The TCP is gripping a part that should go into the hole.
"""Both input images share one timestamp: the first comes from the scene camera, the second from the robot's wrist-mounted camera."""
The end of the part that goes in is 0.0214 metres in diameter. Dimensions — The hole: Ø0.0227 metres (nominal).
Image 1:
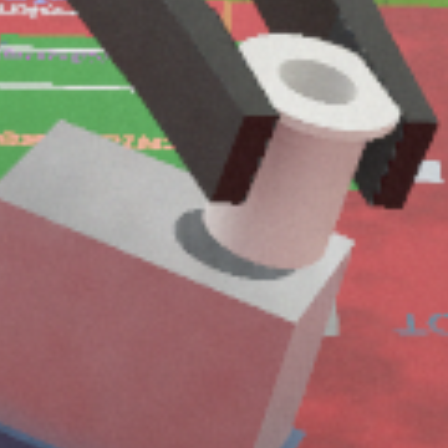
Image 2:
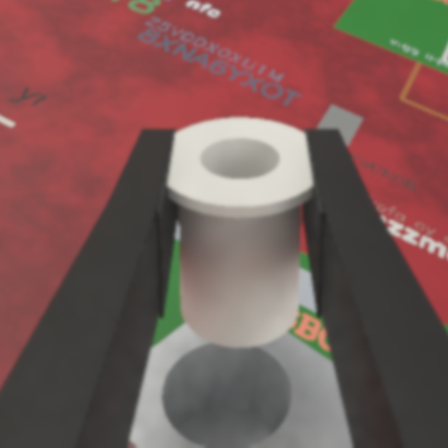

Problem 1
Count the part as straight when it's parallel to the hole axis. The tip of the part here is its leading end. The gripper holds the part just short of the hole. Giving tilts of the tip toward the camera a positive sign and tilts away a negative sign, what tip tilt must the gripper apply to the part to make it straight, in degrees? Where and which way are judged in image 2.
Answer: -2.6°
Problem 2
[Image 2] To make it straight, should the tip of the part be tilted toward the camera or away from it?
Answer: The tip should be tilted 2.6° away from the camera.
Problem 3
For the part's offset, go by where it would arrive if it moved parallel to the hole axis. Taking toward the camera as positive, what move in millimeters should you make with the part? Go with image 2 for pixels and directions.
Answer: 10.6 mm
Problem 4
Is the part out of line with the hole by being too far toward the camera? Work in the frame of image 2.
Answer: No
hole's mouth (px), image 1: [236, 243]
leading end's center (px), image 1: [264, 231]
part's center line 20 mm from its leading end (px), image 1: [299, 132]
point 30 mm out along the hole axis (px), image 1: [284, 93]
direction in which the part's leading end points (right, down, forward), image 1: [-0.27, 0.83, 0.49]
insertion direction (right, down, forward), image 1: [-0.26, 0.85, 0.46]
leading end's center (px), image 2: [239, 303]
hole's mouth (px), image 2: [226, 391]
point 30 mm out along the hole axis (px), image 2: [225, 249]
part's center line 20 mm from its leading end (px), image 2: [239, 208]
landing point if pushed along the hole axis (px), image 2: [239, 343]
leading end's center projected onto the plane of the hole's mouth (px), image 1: [249, 277]
